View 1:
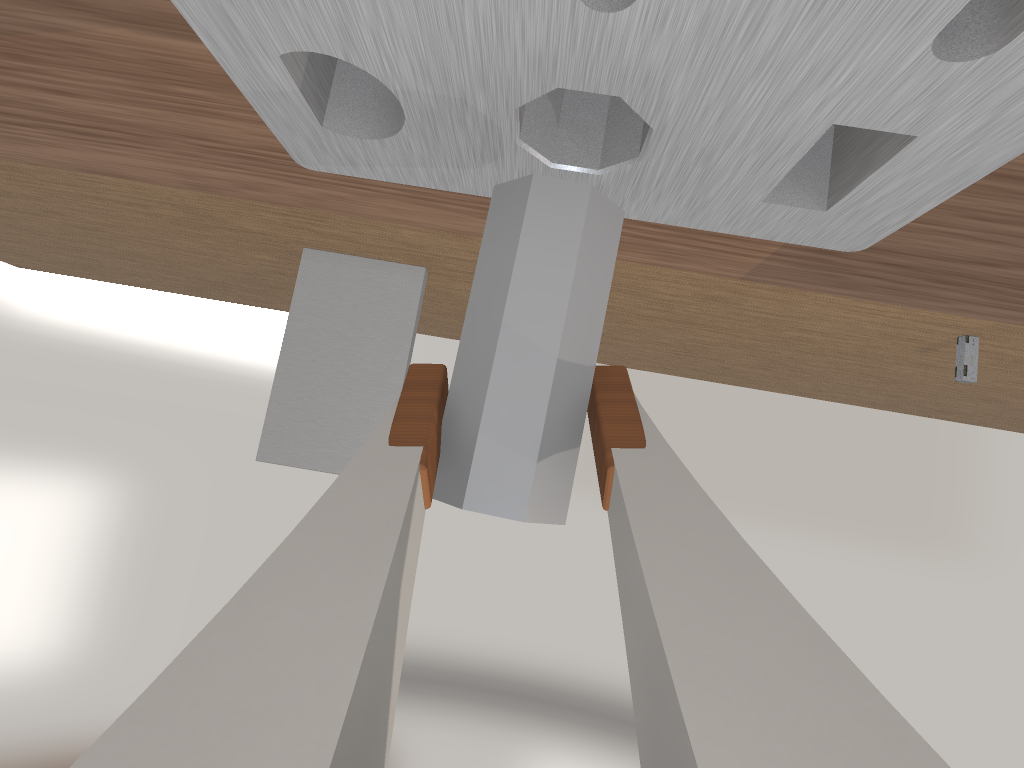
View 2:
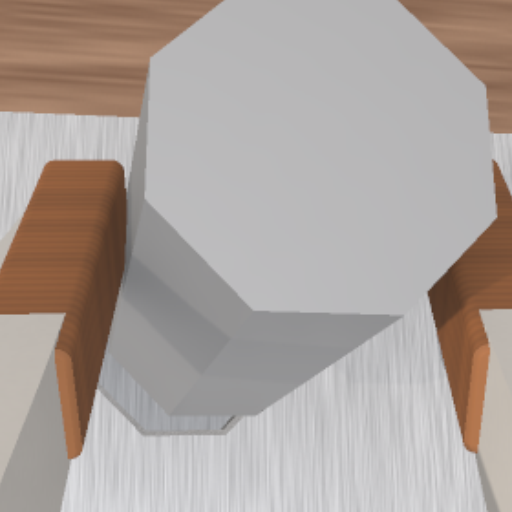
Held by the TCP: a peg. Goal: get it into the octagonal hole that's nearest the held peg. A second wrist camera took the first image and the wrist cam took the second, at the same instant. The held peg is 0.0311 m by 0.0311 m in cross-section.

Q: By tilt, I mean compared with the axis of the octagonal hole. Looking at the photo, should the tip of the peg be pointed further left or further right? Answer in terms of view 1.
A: It should be pointed further left.

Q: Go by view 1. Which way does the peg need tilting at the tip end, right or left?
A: Left

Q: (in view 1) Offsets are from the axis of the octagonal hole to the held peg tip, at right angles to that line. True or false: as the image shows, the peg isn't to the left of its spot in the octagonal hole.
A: False

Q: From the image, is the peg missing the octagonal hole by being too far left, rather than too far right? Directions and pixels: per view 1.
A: Yes
